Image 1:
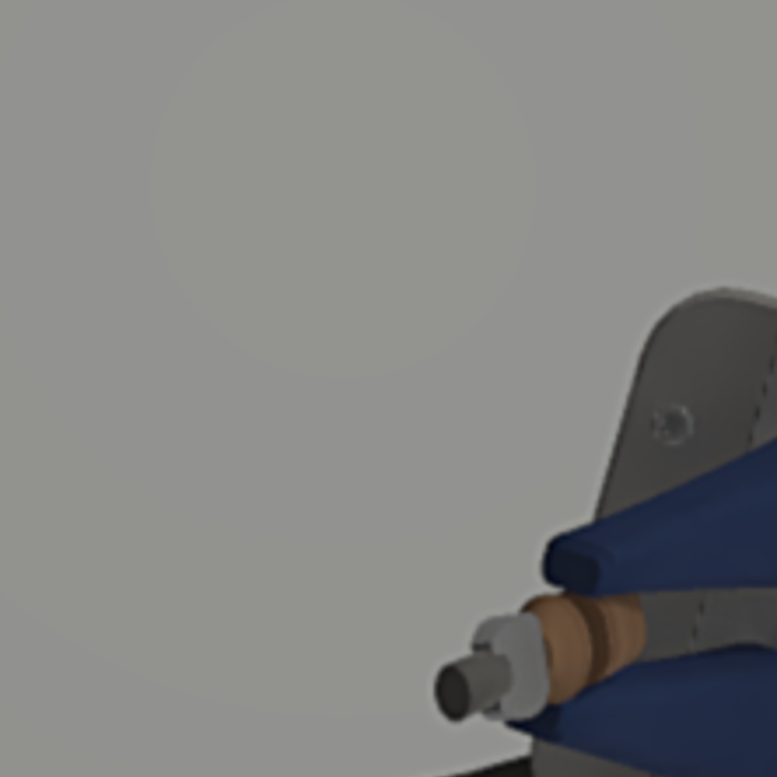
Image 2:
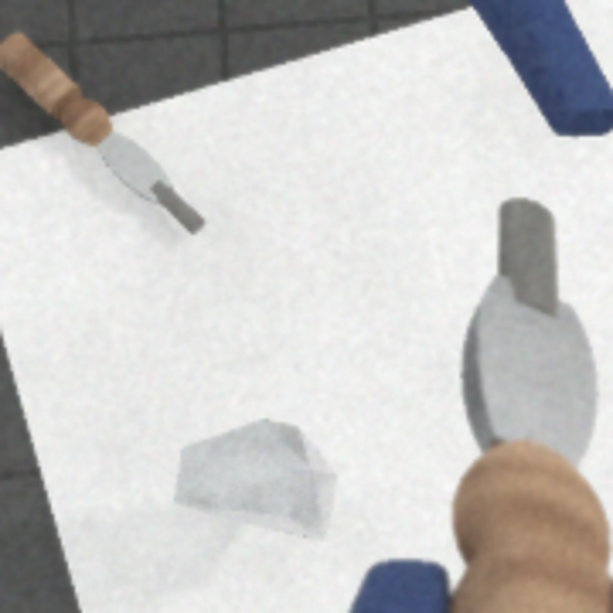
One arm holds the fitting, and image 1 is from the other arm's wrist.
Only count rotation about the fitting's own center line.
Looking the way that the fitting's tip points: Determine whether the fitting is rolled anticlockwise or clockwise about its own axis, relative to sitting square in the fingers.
Clockwise

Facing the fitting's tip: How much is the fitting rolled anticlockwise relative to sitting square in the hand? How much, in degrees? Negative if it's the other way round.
25
